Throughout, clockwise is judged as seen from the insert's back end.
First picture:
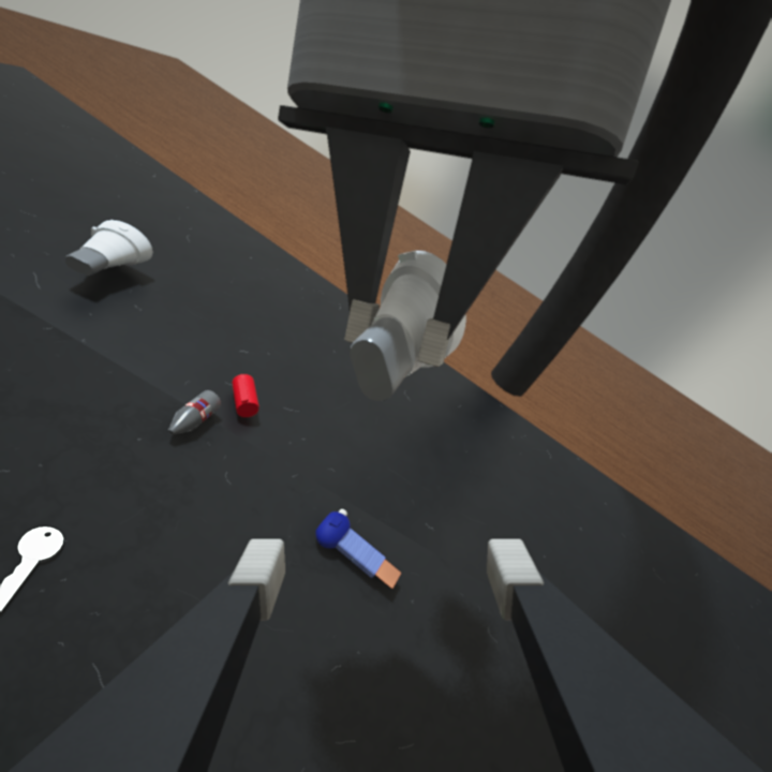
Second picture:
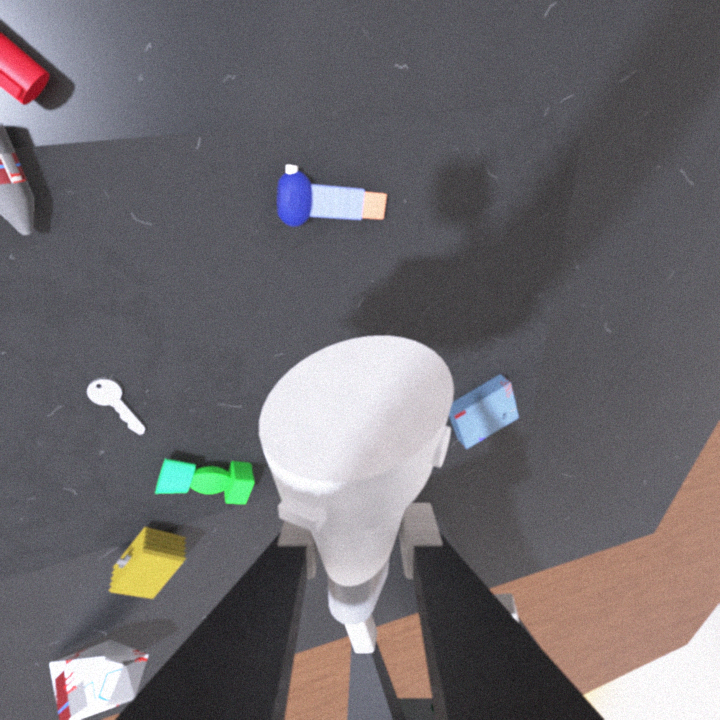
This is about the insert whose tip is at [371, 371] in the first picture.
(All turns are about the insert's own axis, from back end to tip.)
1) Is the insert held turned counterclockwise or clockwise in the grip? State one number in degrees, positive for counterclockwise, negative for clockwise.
-24
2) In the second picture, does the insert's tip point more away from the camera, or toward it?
Away
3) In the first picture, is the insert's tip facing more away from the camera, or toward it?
Toward
